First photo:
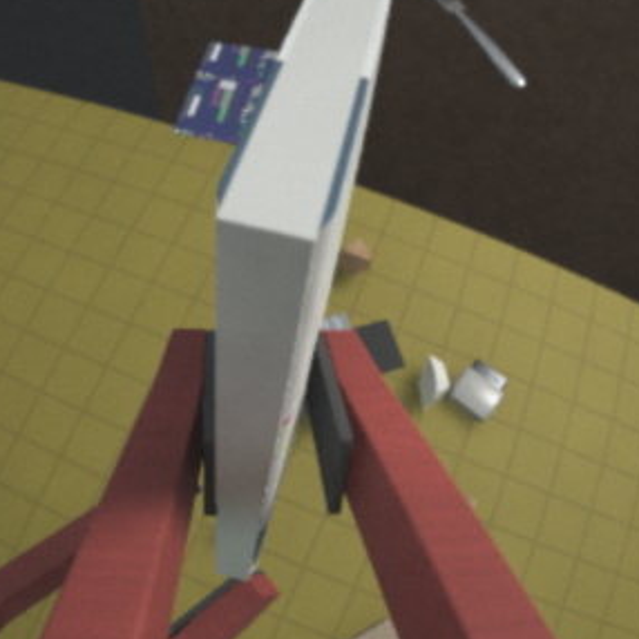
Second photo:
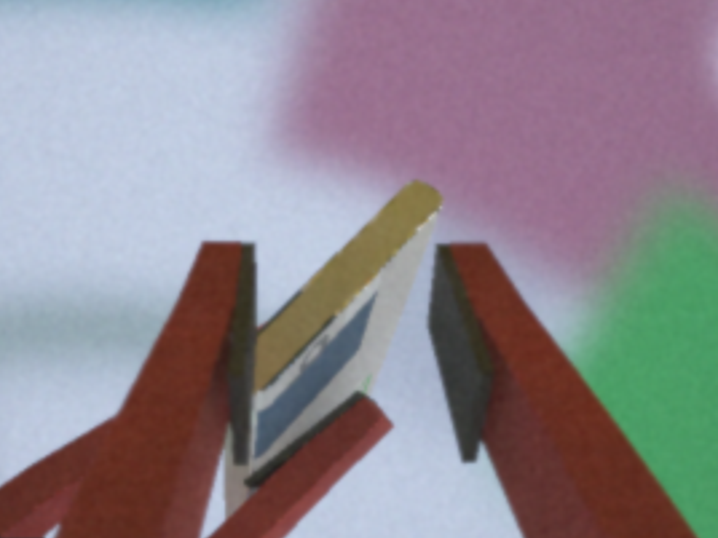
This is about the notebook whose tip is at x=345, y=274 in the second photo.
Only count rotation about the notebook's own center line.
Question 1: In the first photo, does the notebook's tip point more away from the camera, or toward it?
away
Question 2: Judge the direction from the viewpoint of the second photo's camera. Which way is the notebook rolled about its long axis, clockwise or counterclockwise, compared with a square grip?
counterclockwise
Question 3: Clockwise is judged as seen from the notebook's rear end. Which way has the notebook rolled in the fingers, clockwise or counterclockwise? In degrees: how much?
clockwise, 17°
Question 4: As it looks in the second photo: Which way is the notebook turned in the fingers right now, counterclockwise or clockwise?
counterclockwise
